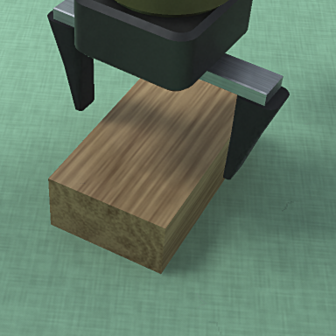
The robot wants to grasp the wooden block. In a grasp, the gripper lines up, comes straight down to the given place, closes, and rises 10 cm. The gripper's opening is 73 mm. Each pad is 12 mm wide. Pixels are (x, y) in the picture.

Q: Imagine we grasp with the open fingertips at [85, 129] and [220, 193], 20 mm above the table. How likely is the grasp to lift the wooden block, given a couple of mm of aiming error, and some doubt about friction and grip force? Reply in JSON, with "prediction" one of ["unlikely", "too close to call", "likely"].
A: {"prediction": "likely"}
